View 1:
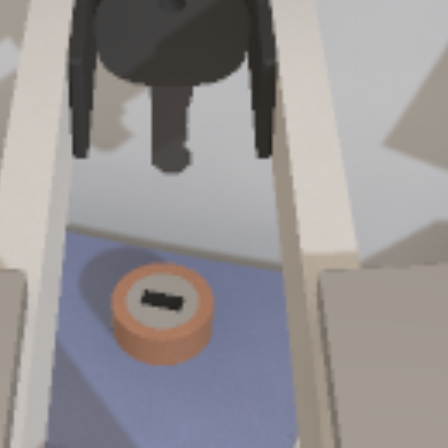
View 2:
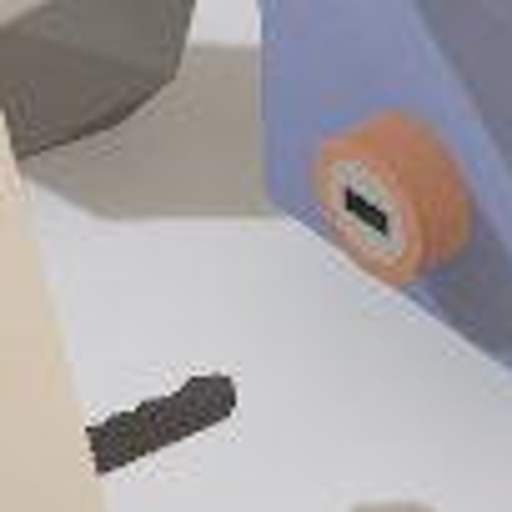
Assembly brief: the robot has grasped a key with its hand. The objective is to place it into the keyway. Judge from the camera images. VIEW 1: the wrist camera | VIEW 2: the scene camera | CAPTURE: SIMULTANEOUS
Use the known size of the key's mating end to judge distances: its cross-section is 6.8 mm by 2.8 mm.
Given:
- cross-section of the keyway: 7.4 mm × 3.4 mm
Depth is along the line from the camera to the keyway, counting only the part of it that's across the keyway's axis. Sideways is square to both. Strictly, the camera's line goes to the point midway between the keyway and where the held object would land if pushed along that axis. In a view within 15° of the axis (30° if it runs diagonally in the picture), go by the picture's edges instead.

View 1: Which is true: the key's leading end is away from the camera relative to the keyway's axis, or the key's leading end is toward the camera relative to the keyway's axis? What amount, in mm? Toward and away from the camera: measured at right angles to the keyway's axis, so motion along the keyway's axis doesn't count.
12 mm away
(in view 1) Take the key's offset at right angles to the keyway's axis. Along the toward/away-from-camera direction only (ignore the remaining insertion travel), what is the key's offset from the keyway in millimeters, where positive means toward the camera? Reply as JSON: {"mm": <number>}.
{"mm": -12}
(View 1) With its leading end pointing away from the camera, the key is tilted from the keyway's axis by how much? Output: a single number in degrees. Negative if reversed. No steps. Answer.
7
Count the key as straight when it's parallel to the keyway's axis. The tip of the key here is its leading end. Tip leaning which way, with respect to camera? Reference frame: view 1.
Away from the camera.
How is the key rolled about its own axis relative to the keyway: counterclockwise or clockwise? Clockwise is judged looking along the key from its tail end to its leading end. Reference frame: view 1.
counterclockwise
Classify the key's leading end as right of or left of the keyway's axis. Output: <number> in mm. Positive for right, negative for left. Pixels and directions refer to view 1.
2
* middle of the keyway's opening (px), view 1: (162, 300)
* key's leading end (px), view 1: (171, 168)
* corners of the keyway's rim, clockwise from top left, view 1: (144, 289), (185, 297), (180, 312), (139, 303)
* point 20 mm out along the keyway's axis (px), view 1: (161, 228)
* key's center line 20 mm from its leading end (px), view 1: (172, 93)
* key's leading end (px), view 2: (229, 388)
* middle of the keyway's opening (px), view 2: (366, 211)
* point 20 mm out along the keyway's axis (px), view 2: (232, 288)
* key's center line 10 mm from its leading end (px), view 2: (158, 419)
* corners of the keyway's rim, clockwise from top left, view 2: (343, 183), (388, 214), (388, 238), (344, 207)
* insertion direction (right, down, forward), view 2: [0.77, -0.34, 0.54]
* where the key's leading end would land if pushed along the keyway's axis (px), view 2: (374, 300)
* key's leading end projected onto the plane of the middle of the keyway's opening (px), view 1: (171, 250)
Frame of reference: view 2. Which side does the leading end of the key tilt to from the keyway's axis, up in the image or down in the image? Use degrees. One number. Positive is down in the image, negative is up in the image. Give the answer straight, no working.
6
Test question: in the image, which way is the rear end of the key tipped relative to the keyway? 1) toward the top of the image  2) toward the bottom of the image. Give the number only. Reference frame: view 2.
1
